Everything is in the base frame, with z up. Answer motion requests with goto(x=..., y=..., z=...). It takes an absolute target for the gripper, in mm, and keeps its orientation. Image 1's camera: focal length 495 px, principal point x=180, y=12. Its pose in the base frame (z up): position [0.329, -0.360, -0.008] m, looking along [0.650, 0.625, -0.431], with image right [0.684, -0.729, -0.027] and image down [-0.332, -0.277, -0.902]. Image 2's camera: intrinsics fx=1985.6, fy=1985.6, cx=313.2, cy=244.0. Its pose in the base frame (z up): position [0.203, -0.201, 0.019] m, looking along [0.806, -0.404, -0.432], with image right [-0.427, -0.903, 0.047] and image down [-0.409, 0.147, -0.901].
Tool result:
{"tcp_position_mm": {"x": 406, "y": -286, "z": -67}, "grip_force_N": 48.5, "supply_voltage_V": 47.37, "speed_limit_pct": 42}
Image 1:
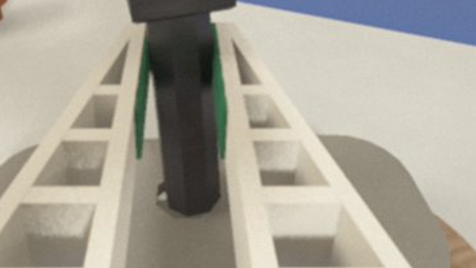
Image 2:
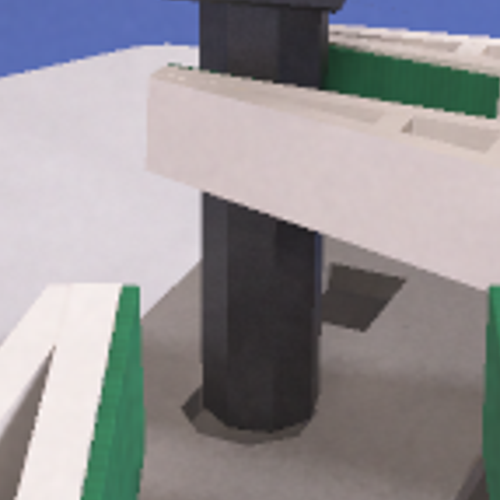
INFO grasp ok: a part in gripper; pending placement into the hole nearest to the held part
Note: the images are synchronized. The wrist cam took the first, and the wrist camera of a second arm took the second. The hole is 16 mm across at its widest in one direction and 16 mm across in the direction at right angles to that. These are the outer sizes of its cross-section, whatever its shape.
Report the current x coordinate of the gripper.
406
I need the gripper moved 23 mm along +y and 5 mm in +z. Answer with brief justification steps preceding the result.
Now at {"x": 406, "y": -286, "z": -67}
Move by {"x": 0, "y": 23, "z": 5}
x: 406 + 0 = 406
y: -286 + 23 = -263
z: -67 + 5 = -62
Final answer: goto(x=406, y=-263, z=-62)
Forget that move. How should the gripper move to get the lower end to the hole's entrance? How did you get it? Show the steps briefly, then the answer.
Now at {"x": 406, "y": -286, "z": -67}
Move by {"x": 0, "y": 2, "z": 0}
x: 406 + 0 = 406
y: -286 + 2 = -284
z: -67 + 0 = -67
Final answer: goto(x=406, y=-284, z=-67)
